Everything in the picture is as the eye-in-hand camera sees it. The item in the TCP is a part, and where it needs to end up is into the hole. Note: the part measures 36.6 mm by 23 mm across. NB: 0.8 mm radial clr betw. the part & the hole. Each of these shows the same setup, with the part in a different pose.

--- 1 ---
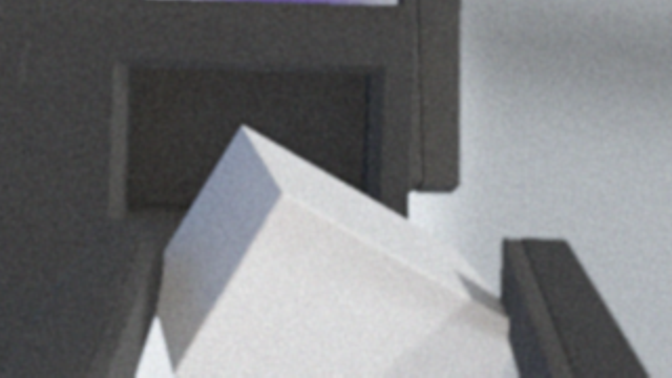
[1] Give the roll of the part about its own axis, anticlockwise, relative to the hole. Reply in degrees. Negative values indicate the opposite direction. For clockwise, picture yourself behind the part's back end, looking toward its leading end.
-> -31.1
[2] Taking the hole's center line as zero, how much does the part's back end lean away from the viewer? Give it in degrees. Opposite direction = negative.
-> 1.2
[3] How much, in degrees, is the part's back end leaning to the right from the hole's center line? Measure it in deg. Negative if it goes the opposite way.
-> 13.2
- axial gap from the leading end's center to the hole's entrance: 22 mm

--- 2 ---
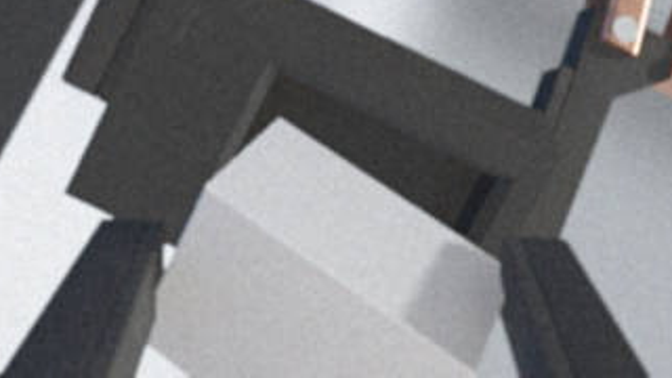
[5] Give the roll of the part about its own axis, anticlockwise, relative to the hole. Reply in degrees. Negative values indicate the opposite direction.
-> 0.5
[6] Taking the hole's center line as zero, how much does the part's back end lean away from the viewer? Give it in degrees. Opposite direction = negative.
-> -1.4
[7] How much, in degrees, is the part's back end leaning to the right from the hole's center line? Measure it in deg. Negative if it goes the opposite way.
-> -17.2
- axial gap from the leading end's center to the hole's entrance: 22 mm
